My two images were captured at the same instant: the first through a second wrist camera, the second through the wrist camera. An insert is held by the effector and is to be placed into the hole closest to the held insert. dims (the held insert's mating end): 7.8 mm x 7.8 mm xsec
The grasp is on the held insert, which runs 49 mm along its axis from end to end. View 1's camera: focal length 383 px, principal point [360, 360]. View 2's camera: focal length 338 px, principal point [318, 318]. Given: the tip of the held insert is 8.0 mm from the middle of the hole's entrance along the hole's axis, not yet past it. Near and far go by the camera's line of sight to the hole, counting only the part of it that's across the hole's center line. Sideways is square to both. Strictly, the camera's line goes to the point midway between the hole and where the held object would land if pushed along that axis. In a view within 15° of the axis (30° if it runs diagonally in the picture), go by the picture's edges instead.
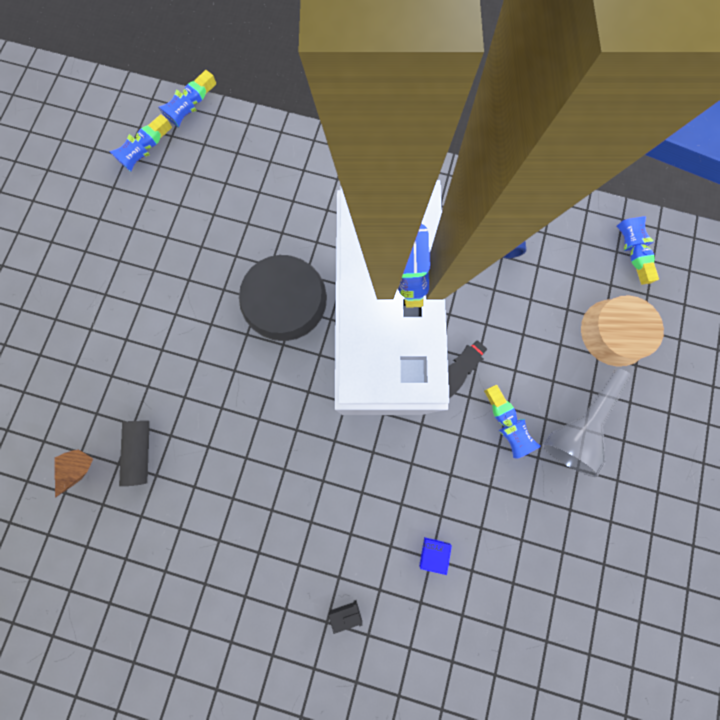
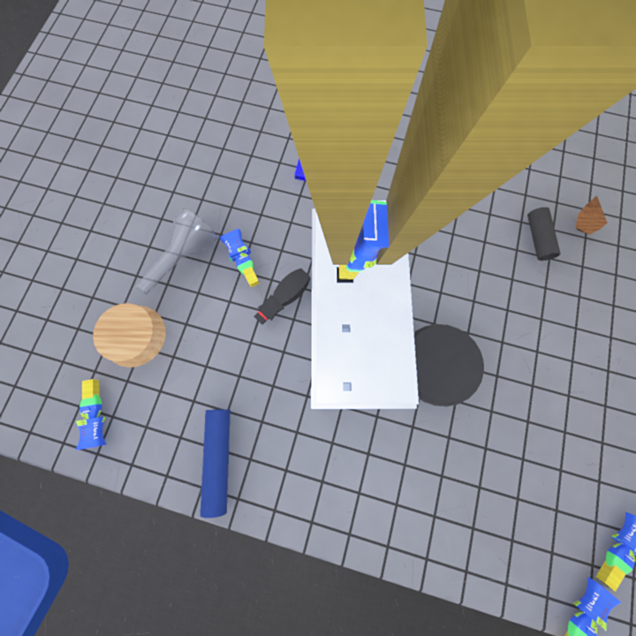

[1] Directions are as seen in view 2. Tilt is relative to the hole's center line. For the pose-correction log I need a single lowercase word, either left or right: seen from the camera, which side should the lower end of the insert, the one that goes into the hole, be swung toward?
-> right
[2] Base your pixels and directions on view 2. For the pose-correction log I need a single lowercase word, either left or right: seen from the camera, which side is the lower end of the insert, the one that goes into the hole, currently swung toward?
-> left
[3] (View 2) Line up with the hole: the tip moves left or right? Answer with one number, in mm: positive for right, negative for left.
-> -0.3
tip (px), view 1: [414, 299]
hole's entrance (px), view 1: [412, 307]
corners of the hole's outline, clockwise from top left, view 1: [402, 298], [421, 298], [422, 316], [403, 316]
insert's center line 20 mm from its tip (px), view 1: [413, 282]
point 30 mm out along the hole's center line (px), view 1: [422, 284]
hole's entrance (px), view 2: [345, 274]
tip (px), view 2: [346, 271]
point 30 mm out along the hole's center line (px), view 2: [350, 250]
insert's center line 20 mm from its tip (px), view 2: [357, 255]
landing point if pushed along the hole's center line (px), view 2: [345, 277]
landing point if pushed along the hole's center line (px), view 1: [412, 304]
